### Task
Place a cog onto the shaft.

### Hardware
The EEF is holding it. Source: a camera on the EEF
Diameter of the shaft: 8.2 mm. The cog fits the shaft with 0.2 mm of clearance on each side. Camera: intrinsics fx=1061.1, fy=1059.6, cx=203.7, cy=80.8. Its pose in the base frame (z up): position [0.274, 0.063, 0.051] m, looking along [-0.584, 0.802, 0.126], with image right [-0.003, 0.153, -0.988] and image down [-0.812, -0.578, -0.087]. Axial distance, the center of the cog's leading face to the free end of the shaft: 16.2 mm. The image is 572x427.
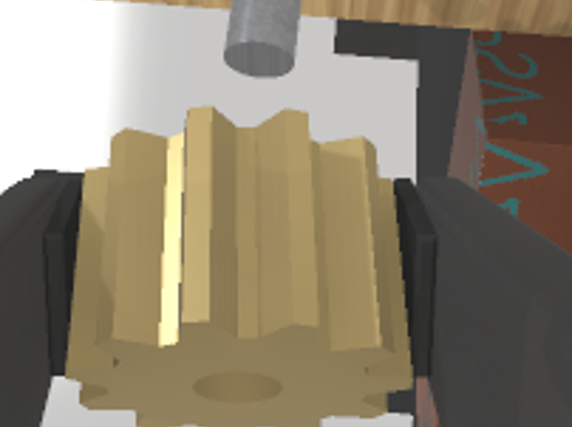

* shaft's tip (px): (258, 60)
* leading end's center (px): (237, 190)
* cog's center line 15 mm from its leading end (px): (237, 320)
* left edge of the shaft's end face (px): (223, 55)
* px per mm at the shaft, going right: 8.7
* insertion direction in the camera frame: [0.14, -0.87, 0.48]
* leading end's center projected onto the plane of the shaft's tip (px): (254, 62)
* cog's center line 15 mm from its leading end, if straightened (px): (219, 325)
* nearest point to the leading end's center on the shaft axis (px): (242, 188)
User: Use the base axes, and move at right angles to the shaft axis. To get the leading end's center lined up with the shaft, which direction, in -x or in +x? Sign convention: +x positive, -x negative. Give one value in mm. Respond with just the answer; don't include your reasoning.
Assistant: 0.5
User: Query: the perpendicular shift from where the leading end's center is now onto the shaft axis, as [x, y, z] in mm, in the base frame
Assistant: [0.5, -0.2, -0.6]
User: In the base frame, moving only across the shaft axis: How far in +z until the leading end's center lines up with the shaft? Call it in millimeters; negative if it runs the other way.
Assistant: -0.6
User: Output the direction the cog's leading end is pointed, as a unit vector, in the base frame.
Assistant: [0.32, 0.94, 0.13]
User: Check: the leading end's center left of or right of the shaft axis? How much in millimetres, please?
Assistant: 0.5 mm left
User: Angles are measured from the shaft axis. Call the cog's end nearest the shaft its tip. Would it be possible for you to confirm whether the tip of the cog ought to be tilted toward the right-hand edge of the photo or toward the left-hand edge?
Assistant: It ought to be tilted toward the right-hand edge.
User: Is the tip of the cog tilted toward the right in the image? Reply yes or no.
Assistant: no
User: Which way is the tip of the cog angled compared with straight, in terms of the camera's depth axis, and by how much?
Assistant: Away from the camera, 7°
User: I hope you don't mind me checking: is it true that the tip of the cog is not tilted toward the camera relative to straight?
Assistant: Yes
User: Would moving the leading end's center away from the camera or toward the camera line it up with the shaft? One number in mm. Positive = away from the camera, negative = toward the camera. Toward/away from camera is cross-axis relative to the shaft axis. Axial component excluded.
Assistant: -0.6
